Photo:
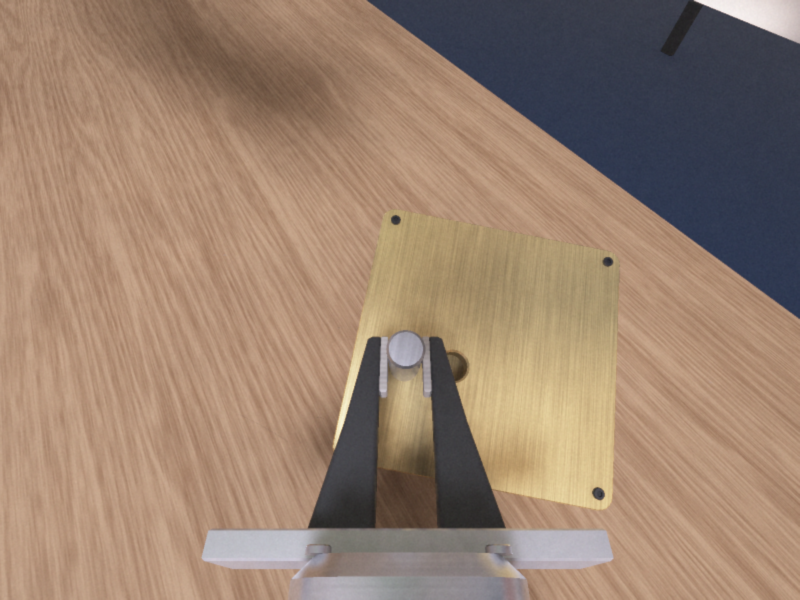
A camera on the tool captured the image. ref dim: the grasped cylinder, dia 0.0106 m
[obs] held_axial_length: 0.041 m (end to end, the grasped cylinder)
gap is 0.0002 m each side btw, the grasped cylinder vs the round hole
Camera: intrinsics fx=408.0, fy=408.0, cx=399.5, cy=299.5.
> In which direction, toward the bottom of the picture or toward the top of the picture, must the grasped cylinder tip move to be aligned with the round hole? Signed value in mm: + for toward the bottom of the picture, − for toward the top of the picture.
-0.6
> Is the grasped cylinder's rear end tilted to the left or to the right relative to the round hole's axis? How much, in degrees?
3 degrees left
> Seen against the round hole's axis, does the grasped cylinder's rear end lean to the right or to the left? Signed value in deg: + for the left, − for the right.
3
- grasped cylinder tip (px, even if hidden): (404,366)
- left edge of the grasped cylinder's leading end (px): (391,366)
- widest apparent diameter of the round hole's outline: 30 px
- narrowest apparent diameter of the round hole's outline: 29 px
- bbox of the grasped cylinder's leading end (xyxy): [391, 354, 416, 379]
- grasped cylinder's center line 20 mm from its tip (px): (404,359)
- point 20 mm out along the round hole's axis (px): (464,358)
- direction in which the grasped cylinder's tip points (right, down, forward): [0.00, 0.28, 0.96]
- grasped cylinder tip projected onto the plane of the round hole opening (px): (404,367)
